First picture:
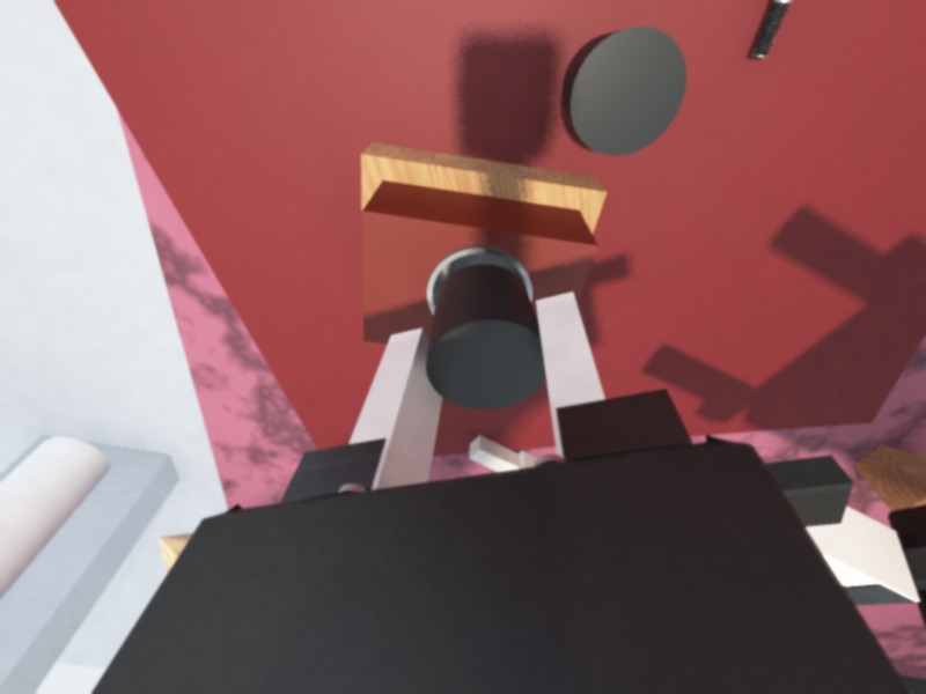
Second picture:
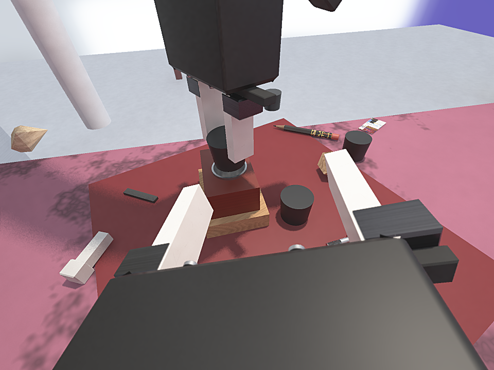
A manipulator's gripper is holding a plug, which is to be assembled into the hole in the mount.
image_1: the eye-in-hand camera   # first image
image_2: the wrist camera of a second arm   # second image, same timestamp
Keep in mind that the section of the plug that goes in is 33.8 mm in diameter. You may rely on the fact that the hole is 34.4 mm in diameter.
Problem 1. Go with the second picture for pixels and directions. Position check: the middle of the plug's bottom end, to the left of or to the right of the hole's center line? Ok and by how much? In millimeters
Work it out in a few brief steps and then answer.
Leading end at (230, 161), hole at (229, 166)
Gap along the axis ≈ 7.5 mm
Pushed straight in, it lands at (230, 166)
Its miss has a component of 1.5 px right
Scale that way ≈ 0.94 px/mm
Offset = 1.5 / 0.94 = 1.6 mm
Answer: 1.6 mm right
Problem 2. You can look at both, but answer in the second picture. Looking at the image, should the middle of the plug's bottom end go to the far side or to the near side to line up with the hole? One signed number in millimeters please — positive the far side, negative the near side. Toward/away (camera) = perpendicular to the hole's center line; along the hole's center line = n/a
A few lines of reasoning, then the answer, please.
The second picture: leading end at (230, 161), hole at (229, 166)
The first picture: leading end at (482, 304), hole at (479, 297)
Let g be the gap along the axis, d the offset away from the second picture's camera, and s the offset to the right in the second picture
s ≈ 1.6 mm
In the second picture it looks 5.4 mm out along the axis: 0.78 g + 0.63 d = 5.4
In the first picture it looks 0.9 mm across the axis (right is positive): -0.98 d + 0.22 s = 0.9
Solving: g = 7.4 mm, d = -0.6 mm
Answer: 0.6
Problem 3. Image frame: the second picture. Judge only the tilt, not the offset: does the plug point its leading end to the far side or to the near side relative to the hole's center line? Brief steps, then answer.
If it were straight, the plug would be seen about 52° from end-on
It's seen about 48° from end-on
Its tail end leans 52 - 48 = 4° to the near side, so its leading end points to the far side
Answer: Far side
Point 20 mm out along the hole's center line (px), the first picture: (478, 329)
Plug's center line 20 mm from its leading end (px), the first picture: (485, 342)
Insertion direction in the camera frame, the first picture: [0.04, -0.61, 0.79]
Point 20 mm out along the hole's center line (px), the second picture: (227, 151)
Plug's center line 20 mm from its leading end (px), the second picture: (227, 146)
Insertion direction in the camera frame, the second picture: [0.04, 0.71, 0.71]
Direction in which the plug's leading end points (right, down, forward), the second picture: [0.08, 0.64, 0.76]
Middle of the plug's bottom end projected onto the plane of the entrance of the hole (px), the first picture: (482, 294)
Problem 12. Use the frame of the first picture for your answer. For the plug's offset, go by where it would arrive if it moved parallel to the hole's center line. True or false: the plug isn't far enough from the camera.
True
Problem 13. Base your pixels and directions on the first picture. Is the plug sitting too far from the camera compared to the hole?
No
